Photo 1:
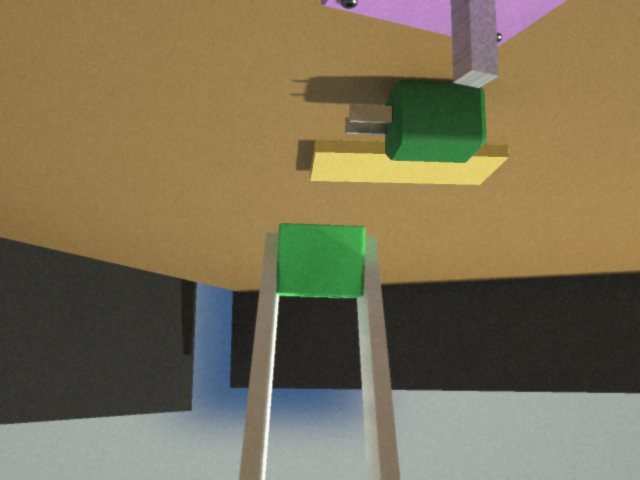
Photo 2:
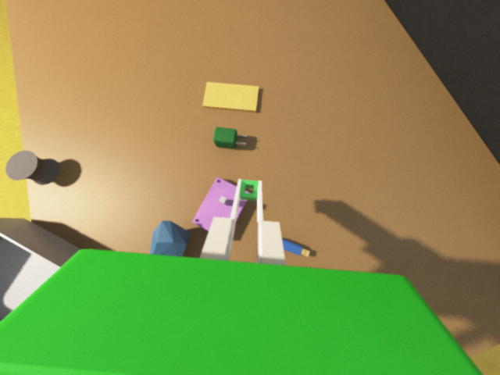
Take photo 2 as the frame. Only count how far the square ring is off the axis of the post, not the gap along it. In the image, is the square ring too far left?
No

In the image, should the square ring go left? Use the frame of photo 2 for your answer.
Yes

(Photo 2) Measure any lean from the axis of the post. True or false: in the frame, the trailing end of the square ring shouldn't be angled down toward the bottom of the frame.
False

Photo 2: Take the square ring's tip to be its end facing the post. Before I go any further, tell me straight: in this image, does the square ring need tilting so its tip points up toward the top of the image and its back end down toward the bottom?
Yes

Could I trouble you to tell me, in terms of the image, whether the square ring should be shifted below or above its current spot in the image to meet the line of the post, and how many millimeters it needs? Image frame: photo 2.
Below, 3.3 mm

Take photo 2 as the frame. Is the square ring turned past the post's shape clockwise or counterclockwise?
counterclockwise

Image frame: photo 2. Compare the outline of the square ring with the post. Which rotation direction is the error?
Counterclockwise

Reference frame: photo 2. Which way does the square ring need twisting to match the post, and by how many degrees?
Clockwise, 22°

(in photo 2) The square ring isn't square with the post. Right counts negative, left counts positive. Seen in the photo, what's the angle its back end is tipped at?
-2°

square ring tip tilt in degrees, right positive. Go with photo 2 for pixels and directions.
-2

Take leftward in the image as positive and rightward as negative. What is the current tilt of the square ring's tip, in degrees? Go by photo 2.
2°
